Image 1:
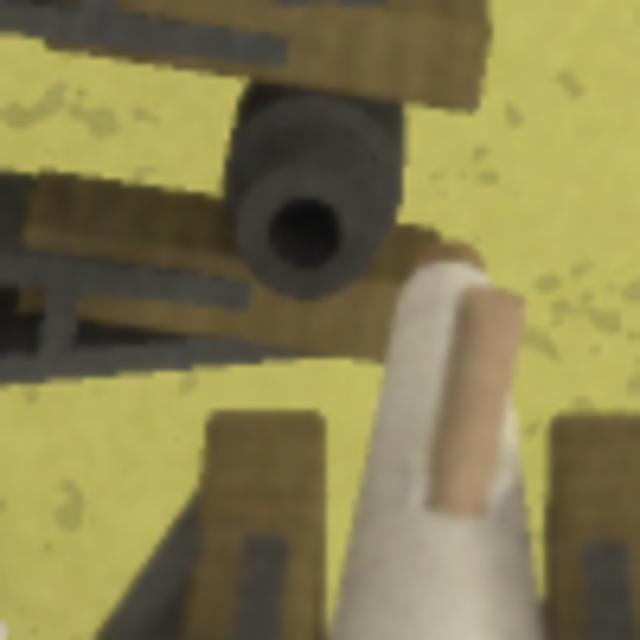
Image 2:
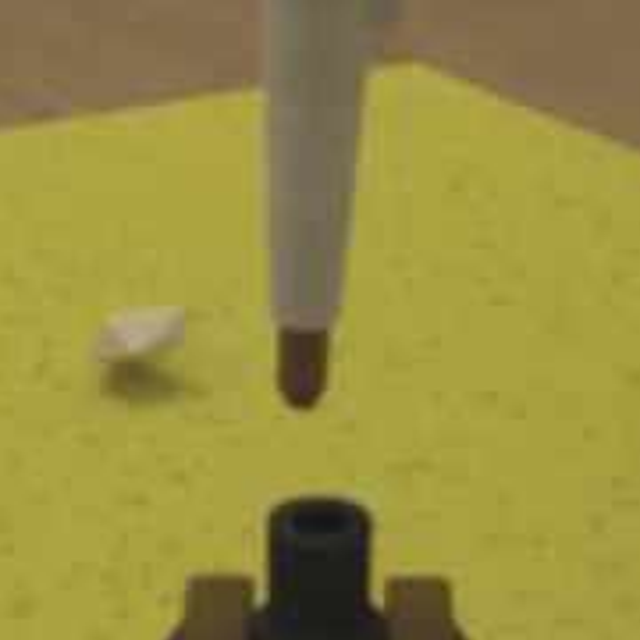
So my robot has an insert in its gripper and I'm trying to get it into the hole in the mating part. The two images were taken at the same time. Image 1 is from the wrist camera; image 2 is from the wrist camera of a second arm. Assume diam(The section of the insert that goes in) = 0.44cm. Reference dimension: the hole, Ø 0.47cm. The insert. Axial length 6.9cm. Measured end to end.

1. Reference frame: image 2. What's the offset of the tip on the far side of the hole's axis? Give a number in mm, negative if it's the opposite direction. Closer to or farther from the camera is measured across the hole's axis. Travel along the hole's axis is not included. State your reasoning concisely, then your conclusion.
Image 2: tip at [301, 403], hole at [319, 520]
Image 1: tip at [450, 262], hole at [306, 233]
Let g be the gap along the axis, d the offset away from image 2's camera, and s the offset to the right in image 2
s ≈ -1.6 mm
In image 2 it looks 9.9 mm out along the axis: 0.87 g + 0.49 d = 9.9
In image 1 it looks 9.0 mm across the axis (right is positive): 1.0 d - 0.01 s = 9.0
Solving: g = 6.3 mm, d = 9.0 mm
So: 9.0
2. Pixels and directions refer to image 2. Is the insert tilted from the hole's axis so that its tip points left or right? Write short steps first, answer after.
Tip at [301, 403]
30 mm back along its center line: [316, 44]
If it were straight, that would be at [301, 44]
The difference has a component of 14.9 px right
At about 13.12 px/mm, that's 14.9 / 13.12 = 1.1 mm
Its tail end leans asin(1.1 / 30) = 2° that way, so its tip points left
So: left
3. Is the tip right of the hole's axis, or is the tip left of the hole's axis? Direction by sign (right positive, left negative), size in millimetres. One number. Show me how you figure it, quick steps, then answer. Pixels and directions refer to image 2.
Tip at [301, 403], hole at [319, 520]
Gap along the axis ≈ 6.3 mm
Pushed straight in, it lands at [301, 470]
Its miss has a component of 18.7 px left
Scale that way ≈ 11.77 px/mm
Offset = 18.7 / 11.77 = 1.6 mm
So: -1.6
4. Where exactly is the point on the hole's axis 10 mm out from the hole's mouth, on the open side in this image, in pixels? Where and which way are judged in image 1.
[299, 284]
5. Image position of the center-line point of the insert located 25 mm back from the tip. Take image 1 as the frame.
[444, 422]
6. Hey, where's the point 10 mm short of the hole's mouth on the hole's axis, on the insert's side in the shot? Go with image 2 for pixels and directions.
[320, 411]
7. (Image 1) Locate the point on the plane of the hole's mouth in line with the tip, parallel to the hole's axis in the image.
[451, 230]
